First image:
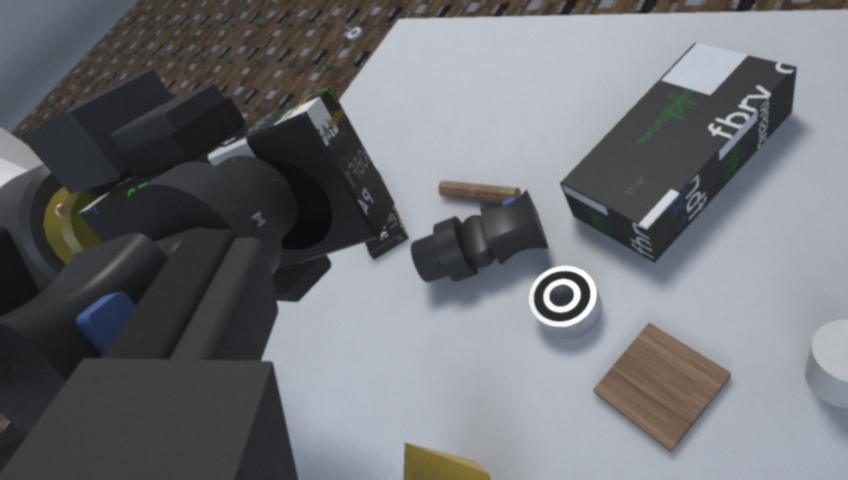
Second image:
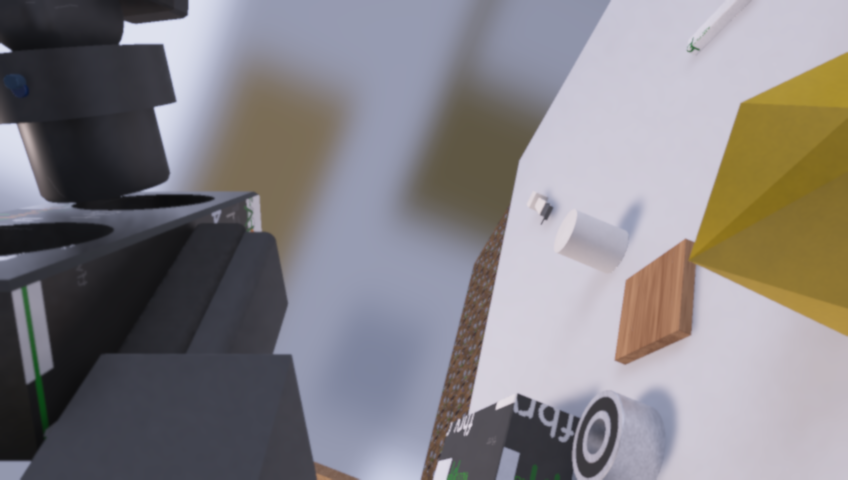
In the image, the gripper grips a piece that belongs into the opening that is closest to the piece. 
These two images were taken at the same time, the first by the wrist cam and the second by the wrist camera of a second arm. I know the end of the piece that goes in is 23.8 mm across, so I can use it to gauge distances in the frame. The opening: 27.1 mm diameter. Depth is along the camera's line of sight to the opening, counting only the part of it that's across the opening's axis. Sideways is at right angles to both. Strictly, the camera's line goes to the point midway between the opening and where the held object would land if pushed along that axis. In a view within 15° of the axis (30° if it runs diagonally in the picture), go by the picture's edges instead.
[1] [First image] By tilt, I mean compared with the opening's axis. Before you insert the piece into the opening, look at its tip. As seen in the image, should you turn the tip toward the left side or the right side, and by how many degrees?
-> The left side, 8 degrees

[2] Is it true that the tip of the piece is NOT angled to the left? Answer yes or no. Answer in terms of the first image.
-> yes

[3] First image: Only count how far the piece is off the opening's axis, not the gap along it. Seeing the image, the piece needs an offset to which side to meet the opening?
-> The right
